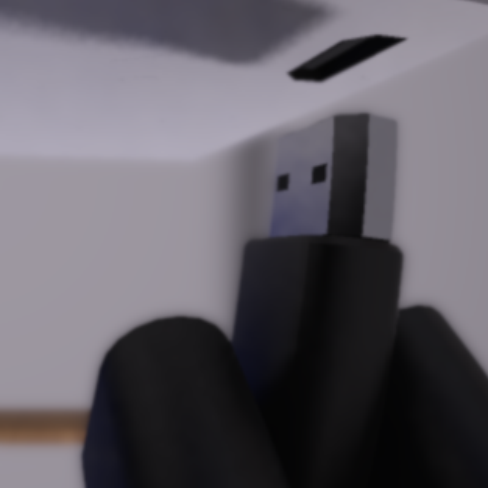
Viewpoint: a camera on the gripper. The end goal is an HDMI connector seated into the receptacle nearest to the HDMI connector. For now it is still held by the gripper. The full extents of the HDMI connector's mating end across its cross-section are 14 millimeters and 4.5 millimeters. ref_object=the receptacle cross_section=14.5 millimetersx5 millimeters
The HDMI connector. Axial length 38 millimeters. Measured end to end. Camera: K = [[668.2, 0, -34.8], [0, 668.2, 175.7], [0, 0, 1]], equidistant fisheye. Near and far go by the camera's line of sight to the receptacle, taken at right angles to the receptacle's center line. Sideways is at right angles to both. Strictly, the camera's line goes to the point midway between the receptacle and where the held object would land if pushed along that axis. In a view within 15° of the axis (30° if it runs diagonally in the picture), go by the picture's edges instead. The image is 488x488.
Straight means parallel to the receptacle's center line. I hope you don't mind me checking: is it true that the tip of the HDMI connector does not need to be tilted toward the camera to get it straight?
No
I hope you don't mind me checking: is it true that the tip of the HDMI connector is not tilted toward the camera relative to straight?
Yes
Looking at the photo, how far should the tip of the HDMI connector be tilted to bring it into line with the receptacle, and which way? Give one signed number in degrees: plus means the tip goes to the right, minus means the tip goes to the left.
-6°
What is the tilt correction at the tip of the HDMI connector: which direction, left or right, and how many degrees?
Left, 6°
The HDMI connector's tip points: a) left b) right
b
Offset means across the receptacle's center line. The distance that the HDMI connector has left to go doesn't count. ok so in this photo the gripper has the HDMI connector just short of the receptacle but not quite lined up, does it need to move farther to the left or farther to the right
farther to the right
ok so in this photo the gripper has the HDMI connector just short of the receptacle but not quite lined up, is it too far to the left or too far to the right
too far to the left
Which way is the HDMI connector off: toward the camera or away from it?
Toward the camera, 0.9 mm.
